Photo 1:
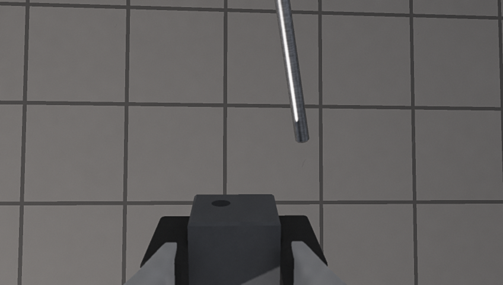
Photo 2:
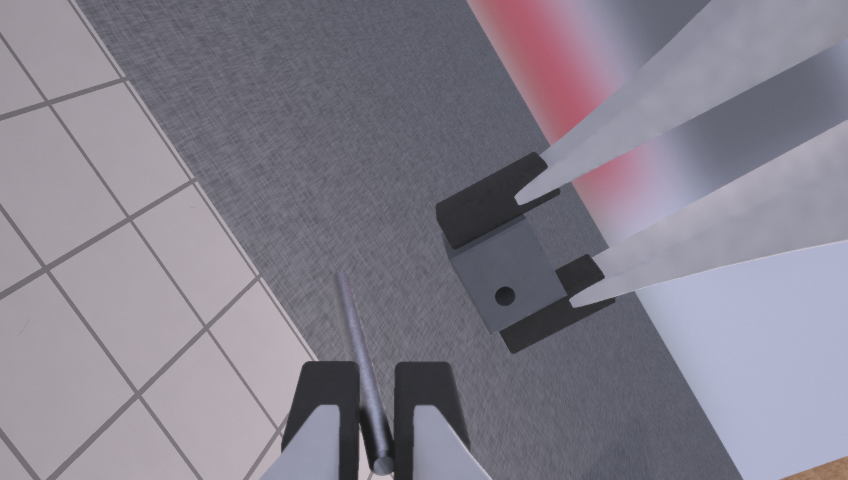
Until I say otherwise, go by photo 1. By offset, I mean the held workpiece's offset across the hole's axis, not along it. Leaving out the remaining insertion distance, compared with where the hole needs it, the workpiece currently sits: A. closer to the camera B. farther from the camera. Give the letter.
B

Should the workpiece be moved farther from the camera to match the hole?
No

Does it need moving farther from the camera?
No.

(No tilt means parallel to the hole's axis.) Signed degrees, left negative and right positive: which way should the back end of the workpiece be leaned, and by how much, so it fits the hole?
+9.8°

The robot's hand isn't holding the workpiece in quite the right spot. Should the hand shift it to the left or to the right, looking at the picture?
It should shift it to the left.

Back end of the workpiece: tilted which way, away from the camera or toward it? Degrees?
Toward the camera, 4.4°

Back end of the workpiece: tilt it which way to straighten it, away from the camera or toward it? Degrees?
Away from the camera, 4.4°
